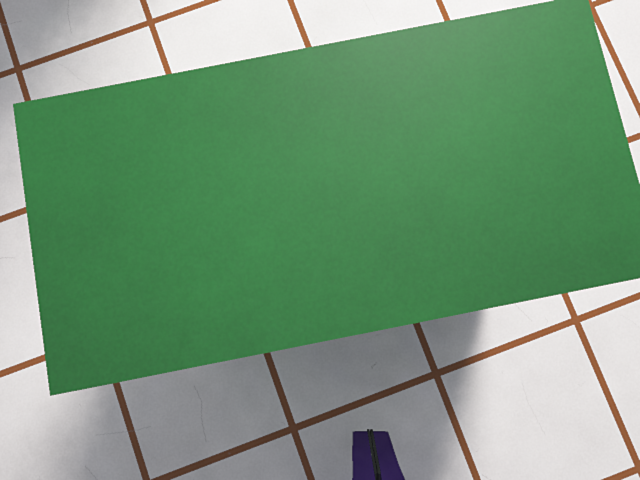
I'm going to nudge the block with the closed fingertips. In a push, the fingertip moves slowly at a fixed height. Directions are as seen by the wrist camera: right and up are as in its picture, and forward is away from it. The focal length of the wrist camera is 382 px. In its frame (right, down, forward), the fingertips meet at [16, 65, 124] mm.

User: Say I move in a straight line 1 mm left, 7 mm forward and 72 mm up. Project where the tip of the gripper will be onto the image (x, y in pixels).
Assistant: [364, 218]

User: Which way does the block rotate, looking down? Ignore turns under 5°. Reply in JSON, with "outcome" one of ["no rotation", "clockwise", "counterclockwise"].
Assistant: {"outcome": "counterclockwise"}
